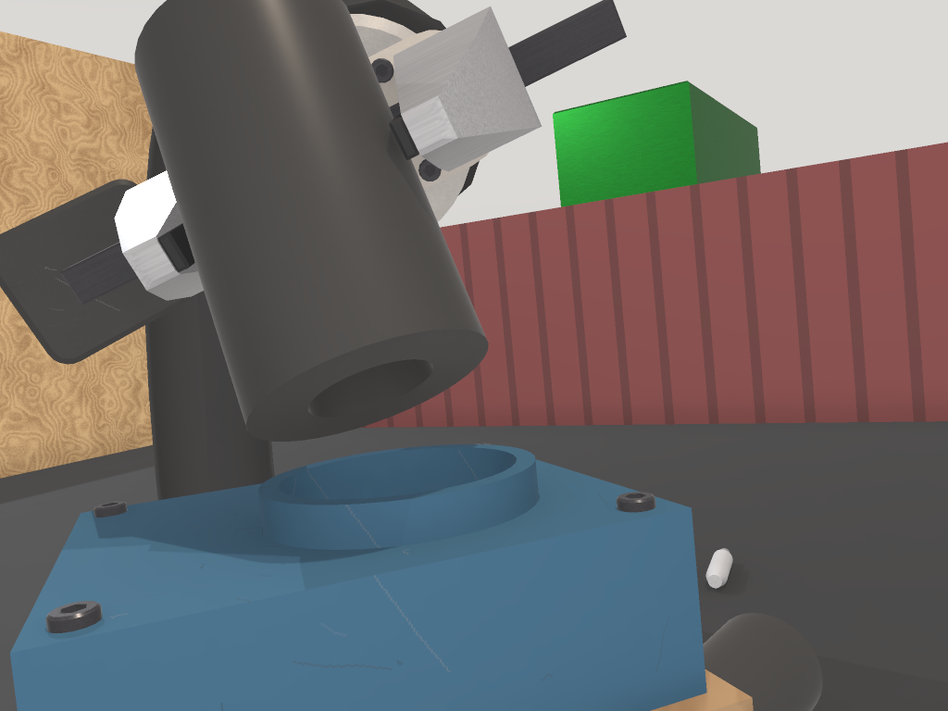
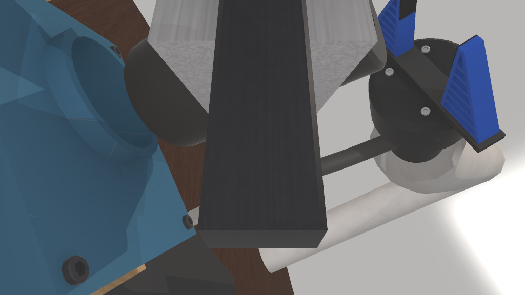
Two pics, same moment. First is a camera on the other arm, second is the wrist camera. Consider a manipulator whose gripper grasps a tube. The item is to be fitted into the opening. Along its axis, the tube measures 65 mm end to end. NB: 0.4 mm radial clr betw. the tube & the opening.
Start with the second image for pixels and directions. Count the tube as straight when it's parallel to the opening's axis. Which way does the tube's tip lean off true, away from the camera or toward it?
Away
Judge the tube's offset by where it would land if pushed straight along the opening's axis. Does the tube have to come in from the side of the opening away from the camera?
Yes
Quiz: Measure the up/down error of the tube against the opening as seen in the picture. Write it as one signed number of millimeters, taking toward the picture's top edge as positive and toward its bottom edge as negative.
-8 mm
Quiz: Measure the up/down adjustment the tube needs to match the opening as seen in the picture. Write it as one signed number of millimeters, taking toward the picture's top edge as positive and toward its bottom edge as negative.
+8 mm
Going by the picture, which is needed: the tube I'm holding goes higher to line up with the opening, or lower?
higher
